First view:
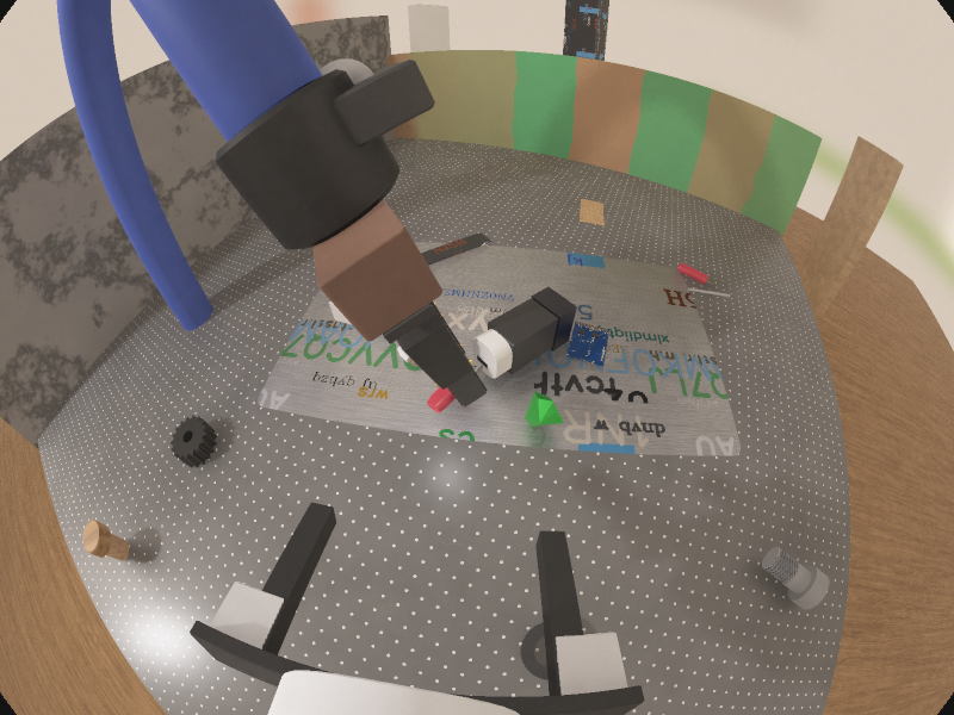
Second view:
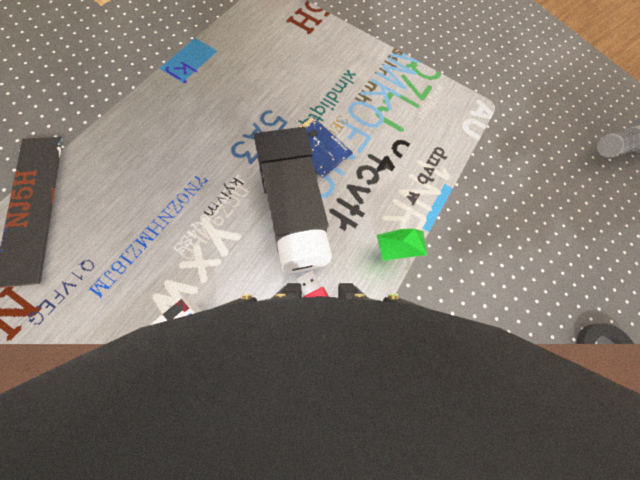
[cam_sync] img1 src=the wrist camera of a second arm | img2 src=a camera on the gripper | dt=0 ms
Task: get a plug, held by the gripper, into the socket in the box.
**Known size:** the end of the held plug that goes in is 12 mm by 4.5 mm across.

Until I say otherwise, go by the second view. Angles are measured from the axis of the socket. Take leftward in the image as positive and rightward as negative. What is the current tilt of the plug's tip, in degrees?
14.4°

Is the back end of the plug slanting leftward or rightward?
It slants rightward.

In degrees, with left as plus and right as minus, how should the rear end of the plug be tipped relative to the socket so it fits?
+14.4°

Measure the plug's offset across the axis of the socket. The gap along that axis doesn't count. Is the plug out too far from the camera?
No

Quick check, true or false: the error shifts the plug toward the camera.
True
